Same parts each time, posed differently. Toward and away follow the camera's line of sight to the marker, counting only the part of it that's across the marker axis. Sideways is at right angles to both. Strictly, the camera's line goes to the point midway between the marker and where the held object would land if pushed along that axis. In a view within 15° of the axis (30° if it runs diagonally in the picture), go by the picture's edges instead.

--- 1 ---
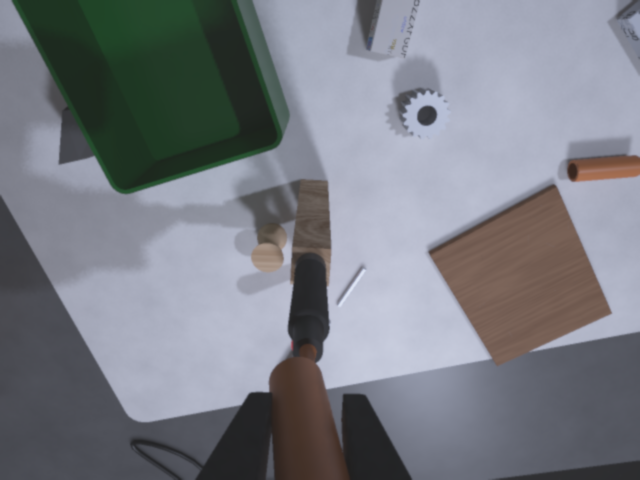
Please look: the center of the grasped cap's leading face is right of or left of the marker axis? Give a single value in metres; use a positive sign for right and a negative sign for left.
-0.0030
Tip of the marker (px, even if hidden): (307, 369)
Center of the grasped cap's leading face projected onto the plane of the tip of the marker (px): (296, 370)

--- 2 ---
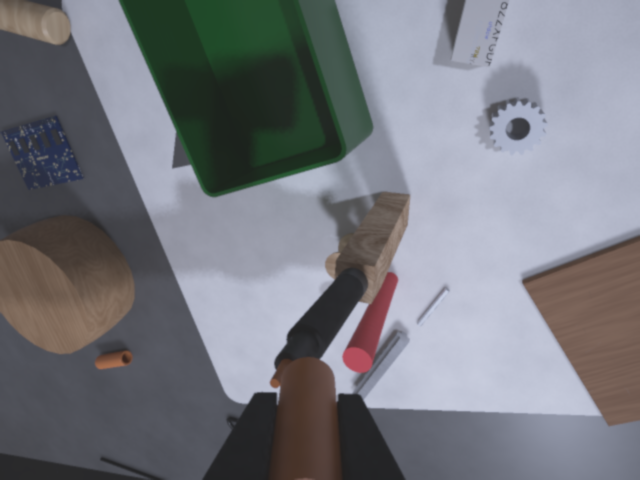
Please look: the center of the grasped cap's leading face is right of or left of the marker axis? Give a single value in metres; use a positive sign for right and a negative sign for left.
0.0070
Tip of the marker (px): (274, 383)
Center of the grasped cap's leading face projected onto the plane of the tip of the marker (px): (311, 375)

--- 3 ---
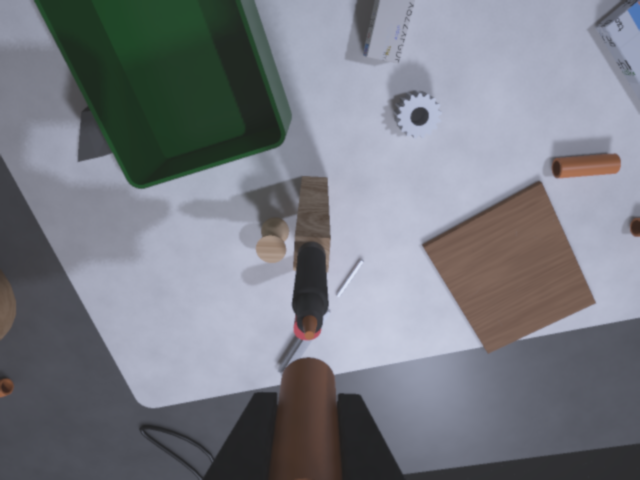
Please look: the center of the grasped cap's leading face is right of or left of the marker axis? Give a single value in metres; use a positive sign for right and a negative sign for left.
0.0000
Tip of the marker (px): (309, 335)
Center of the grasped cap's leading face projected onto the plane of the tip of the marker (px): (309, 335)

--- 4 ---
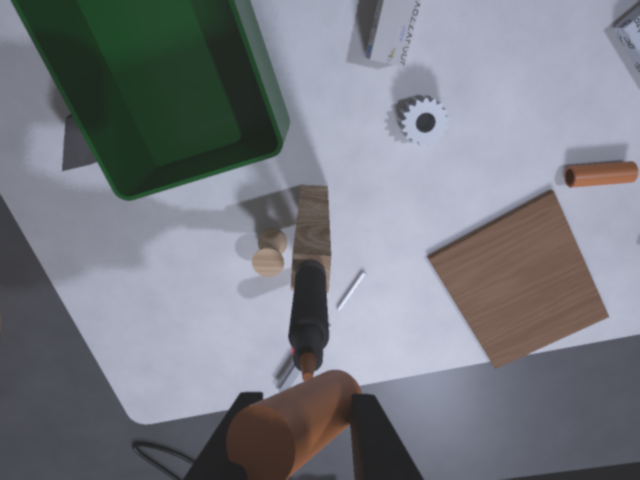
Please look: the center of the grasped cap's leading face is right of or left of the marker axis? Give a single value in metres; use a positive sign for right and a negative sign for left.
0.0081
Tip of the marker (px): (307, 377)
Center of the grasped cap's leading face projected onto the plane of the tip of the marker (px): (335, 378)

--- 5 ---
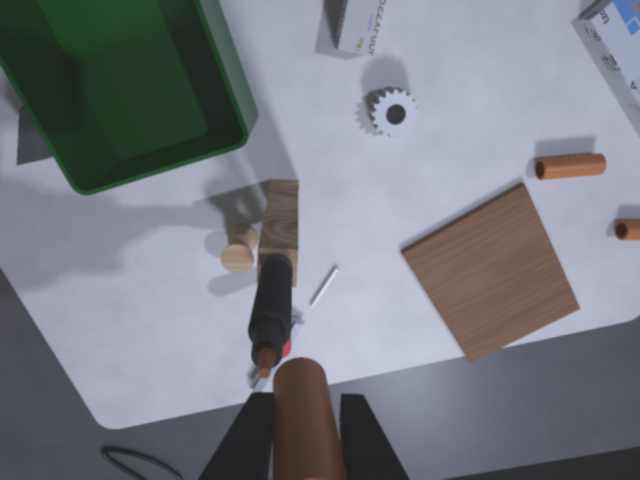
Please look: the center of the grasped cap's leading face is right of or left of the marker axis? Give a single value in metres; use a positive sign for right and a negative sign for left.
0.0096
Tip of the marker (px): (264, 373)
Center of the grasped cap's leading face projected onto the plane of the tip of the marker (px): (299, 375)

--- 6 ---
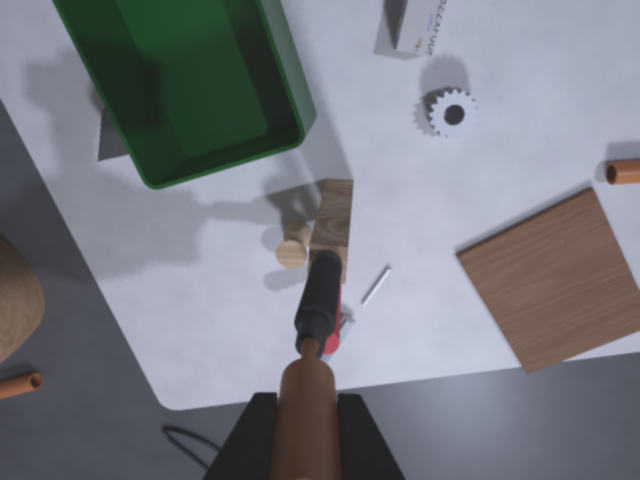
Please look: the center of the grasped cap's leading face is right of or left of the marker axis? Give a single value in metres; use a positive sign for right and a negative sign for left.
0.0015
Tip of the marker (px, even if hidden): (306, 362)
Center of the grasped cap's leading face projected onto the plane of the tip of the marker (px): (310, 365)

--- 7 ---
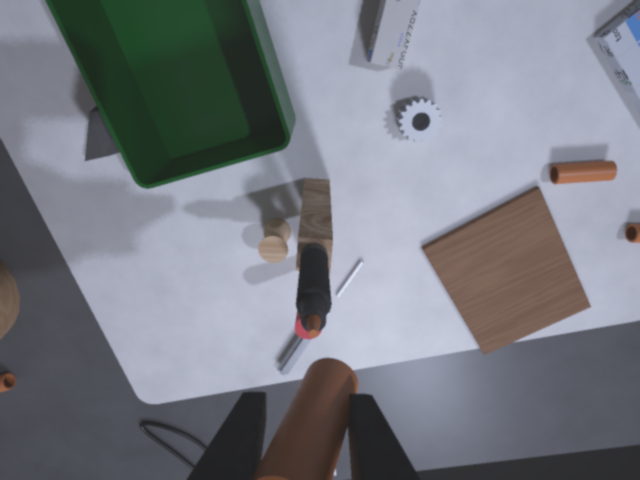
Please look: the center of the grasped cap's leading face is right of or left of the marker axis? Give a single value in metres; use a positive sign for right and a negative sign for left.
0.0052
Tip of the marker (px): (313, 333)
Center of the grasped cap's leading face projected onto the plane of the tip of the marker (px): (328, 327)

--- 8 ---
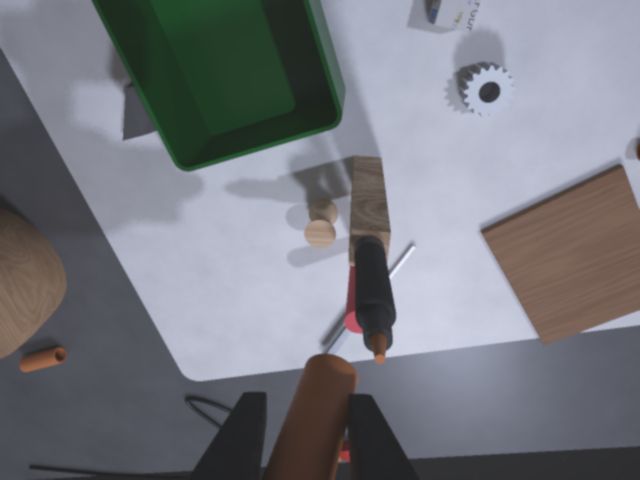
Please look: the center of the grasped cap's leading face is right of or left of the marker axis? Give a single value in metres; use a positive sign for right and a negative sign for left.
-0.0135
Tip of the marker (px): (380, 359)
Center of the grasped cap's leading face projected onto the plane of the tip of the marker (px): (333, 347)
